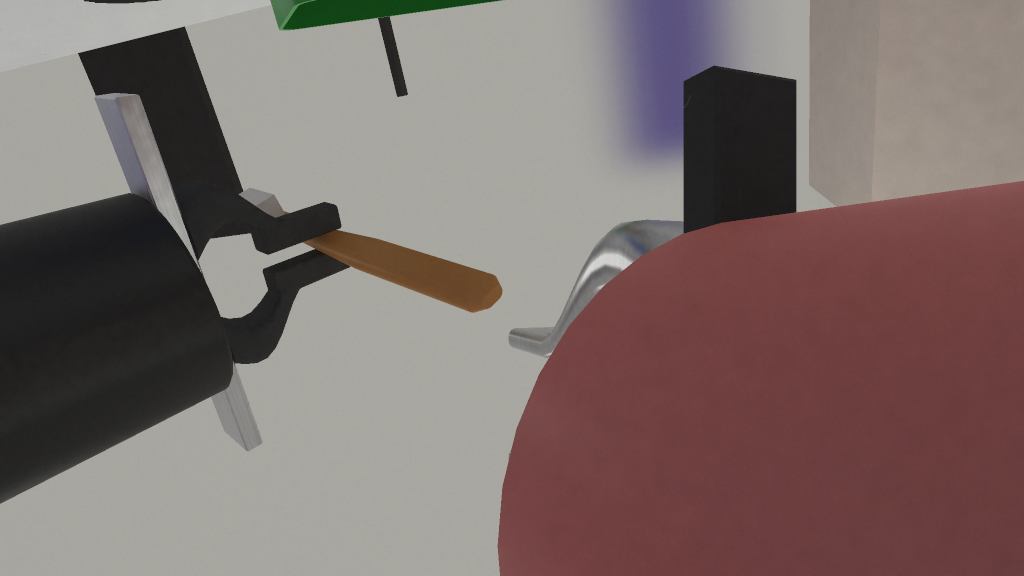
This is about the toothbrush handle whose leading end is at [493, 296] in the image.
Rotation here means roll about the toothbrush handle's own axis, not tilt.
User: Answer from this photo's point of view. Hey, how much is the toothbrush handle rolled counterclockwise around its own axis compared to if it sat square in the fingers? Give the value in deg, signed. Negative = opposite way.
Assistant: 15
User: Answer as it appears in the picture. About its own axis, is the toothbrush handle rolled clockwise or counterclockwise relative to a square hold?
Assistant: counterclockwise
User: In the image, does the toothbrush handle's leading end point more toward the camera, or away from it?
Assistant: toward
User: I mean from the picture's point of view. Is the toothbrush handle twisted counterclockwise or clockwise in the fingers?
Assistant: counterclockwise
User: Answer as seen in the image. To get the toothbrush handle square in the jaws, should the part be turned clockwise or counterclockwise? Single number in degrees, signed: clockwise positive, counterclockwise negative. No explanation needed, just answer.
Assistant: 15
